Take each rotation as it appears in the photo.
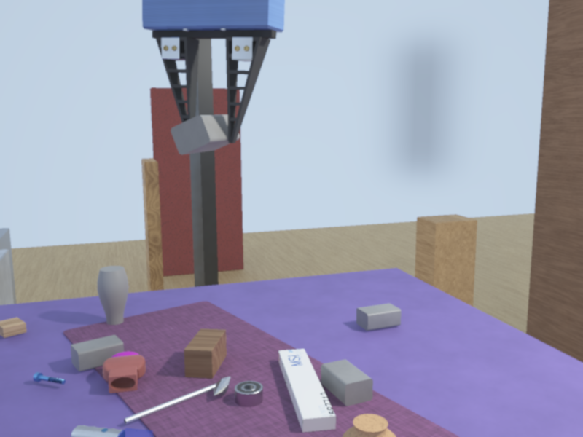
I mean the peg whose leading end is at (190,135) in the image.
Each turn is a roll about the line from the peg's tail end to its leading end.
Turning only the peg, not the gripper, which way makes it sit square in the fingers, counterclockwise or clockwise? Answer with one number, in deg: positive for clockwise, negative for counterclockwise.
+24
